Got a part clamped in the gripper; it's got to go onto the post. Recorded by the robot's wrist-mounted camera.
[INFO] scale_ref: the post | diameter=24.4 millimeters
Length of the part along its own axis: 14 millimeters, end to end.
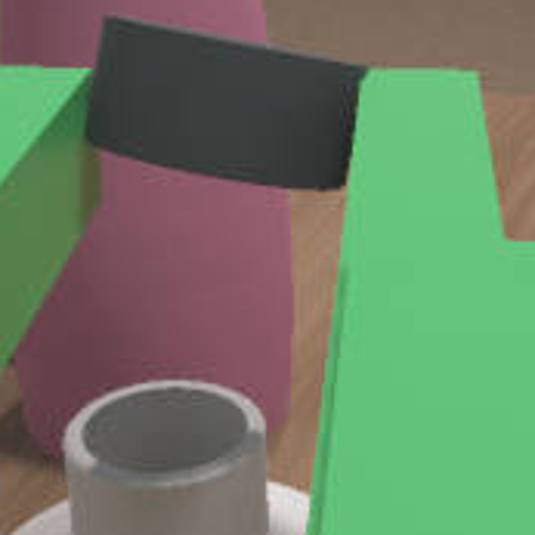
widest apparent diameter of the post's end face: 194 px
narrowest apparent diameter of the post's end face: 99 px

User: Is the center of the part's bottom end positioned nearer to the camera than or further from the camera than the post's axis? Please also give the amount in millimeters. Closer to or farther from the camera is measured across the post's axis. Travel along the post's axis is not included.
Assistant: nearer, 1.4 mm

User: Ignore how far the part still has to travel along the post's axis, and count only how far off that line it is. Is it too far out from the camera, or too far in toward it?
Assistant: Too far in toward the camera, 1.4 mm.
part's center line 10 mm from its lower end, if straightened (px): (211, 75)

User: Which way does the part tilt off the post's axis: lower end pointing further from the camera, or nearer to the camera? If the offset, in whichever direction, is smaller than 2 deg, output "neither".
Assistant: nearer

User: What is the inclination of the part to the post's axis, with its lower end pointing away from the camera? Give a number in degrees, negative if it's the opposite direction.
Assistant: -13

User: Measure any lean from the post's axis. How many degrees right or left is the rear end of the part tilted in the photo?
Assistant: 13° right.

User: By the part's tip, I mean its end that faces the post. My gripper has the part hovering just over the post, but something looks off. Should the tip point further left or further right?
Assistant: Further right.
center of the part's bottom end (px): (215, 162)
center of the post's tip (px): (165, 427)
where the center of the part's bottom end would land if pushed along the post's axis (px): (227, 429)
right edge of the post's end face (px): (261, 420)
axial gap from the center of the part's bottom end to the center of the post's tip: 34.4 mm
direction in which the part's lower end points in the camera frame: [-0.19, 0.97, 0.14]
